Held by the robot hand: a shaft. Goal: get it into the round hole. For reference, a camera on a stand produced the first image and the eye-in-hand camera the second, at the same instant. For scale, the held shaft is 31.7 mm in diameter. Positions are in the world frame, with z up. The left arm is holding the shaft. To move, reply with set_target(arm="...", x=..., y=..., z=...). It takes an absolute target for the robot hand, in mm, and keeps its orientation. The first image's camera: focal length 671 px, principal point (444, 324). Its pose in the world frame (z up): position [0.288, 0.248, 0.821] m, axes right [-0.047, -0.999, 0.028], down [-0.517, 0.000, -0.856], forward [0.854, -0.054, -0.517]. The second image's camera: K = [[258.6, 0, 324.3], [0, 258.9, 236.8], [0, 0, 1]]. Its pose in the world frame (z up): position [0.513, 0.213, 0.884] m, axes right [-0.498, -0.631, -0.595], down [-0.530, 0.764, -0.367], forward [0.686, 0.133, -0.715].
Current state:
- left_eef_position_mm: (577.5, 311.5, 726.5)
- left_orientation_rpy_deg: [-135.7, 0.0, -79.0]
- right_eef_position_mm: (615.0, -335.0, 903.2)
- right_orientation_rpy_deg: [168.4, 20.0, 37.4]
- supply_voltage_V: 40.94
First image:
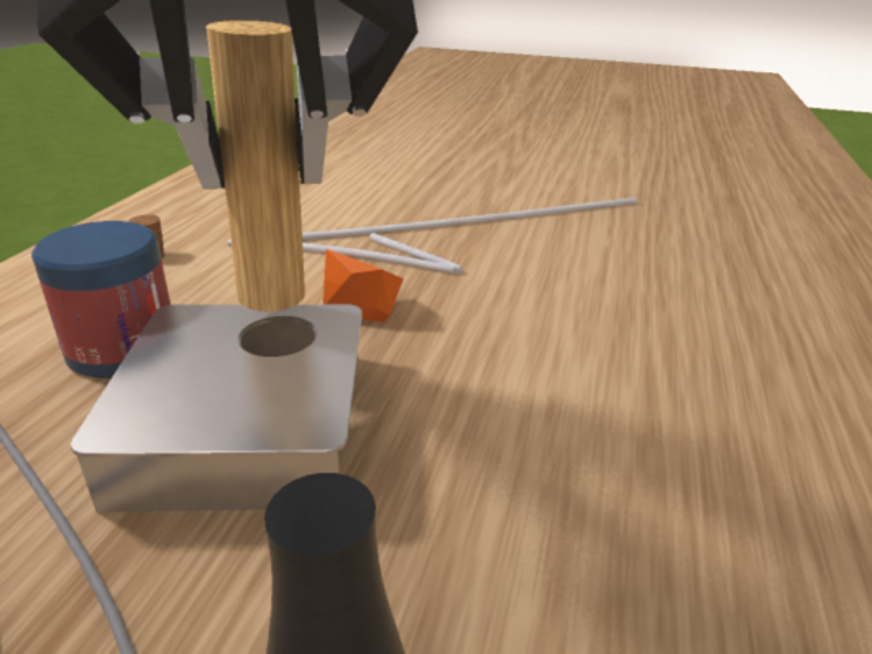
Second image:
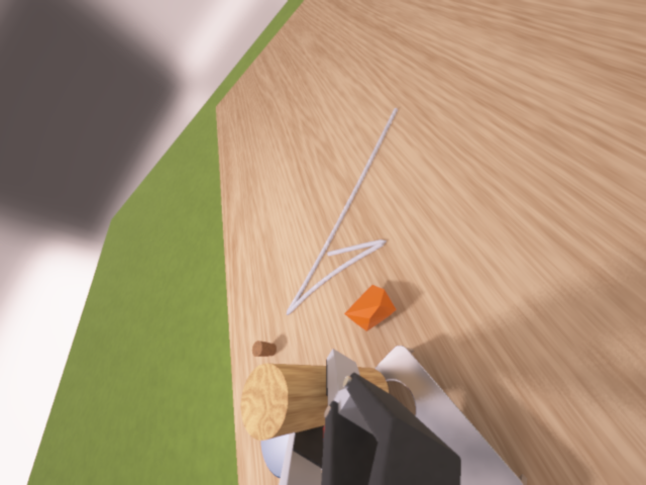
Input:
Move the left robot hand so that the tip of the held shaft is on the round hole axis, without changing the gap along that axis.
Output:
set_target(arm="left", x=560.0, y=306.9, z=726.5)

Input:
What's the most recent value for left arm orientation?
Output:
[-135.7, 0.0, -79.0]
